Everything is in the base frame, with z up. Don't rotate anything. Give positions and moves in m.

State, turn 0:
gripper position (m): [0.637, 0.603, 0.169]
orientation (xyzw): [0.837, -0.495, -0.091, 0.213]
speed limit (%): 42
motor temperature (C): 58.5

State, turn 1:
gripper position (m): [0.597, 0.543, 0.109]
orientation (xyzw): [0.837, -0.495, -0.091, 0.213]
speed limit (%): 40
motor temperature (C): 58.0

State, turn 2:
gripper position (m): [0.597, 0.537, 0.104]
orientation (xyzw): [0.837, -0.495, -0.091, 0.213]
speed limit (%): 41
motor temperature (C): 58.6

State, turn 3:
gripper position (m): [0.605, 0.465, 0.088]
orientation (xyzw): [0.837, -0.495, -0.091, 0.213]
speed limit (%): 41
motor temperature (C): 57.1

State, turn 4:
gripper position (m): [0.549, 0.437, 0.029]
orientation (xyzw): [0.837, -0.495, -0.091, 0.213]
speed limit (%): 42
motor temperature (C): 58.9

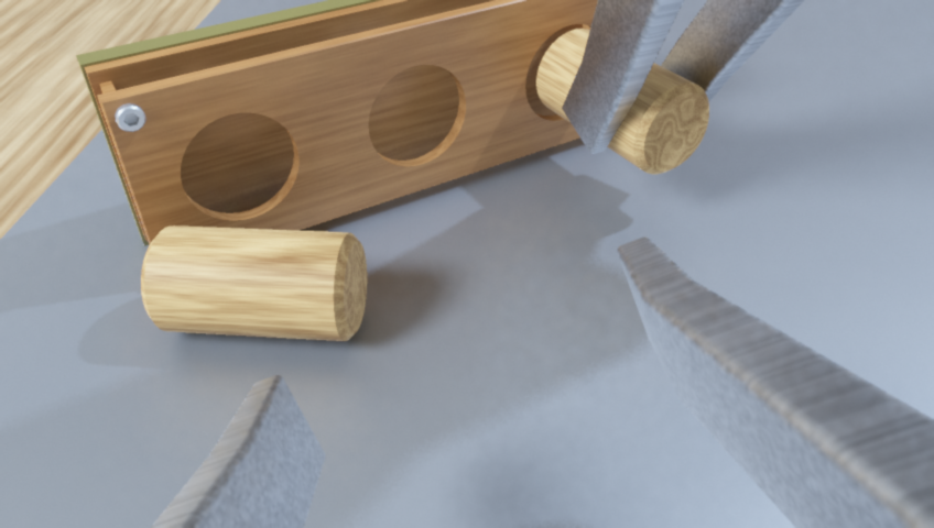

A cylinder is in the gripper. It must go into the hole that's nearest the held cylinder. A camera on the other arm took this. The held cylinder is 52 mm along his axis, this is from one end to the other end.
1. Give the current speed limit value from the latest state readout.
42%
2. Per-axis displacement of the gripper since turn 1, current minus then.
[-0.048, -0.106, -0.080]
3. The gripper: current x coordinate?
0.549 m
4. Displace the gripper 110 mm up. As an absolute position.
[0.549, 0.437, 0.139]
